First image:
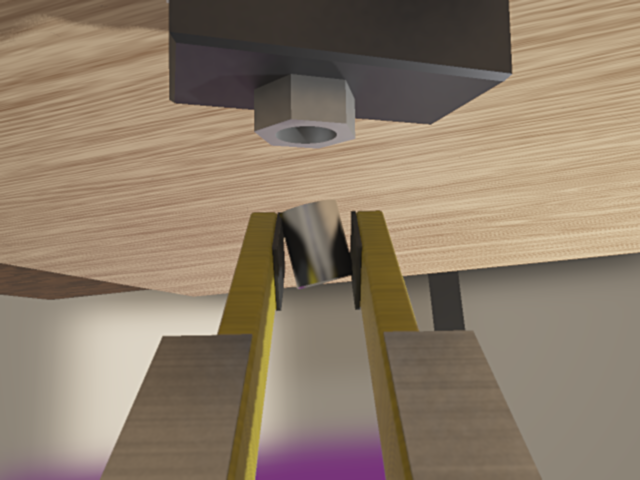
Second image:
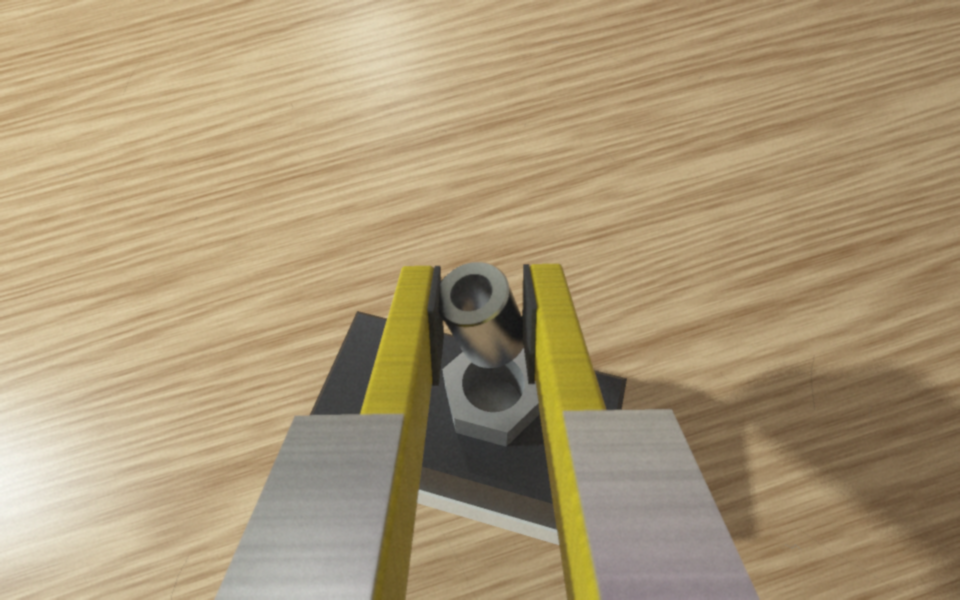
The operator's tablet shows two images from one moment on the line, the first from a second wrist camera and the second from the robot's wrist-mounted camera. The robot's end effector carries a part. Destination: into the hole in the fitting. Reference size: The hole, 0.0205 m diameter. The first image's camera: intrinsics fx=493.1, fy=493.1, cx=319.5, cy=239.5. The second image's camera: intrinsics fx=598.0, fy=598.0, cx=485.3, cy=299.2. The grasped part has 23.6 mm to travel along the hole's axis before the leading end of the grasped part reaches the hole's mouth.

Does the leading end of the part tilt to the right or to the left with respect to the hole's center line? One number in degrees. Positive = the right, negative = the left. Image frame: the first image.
-14

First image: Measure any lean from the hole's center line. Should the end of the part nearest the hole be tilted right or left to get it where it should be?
right

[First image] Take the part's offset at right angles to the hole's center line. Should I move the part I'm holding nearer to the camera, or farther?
I should move it nearer.

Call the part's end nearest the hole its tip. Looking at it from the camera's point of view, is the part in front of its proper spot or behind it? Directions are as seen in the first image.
behind

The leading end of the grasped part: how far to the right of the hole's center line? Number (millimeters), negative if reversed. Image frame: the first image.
0.0
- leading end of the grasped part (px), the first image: (307, 207)
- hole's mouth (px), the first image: (306, 135)
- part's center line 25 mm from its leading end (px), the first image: (326, 280)
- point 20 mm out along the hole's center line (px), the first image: (307, 195)
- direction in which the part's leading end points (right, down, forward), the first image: [-0.25, -0.97, 0.07]
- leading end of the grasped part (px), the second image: (493, 336)
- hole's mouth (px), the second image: (493, 382)
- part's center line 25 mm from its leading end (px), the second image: (471, 293)
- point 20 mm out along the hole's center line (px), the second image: (493, 355)
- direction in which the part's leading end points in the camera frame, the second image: [0.24, 0.51, 0.83]
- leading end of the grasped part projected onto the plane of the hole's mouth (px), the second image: (493, 370)
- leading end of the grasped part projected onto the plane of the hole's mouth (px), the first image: (306, 139)
